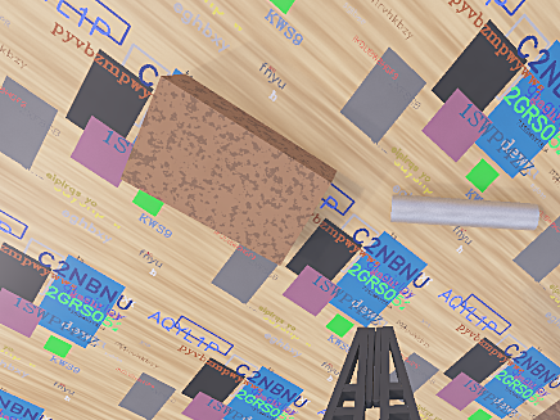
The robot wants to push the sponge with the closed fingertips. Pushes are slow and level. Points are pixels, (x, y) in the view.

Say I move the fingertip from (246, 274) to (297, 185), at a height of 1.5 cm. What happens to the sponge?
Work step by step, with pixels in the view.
In the view, it goes mostly up.
The center of mass is at (235, 174).
The push's line passes right of the center of mass.
Pushing up, right of the center of mass, turns it counterclockwise.
Answer: It slides, and turns counterclockwise by about 35° (seen from above).
